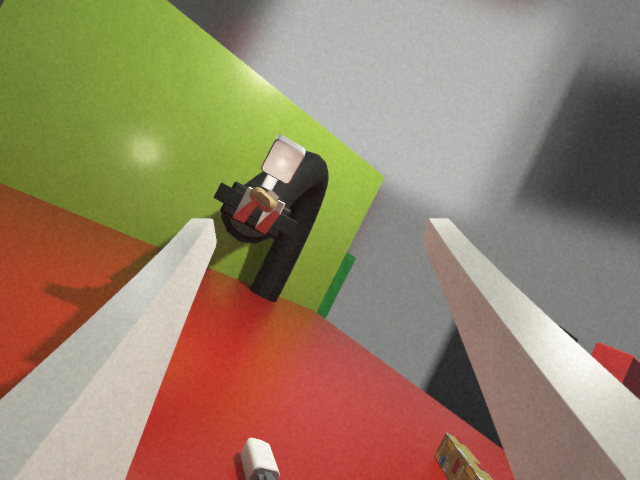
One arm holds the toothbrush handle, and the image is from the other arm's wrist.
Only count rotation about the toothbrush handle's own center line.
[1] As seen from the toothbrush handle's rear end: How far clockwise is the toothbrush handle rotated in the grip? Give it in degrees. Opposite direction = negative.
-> -16
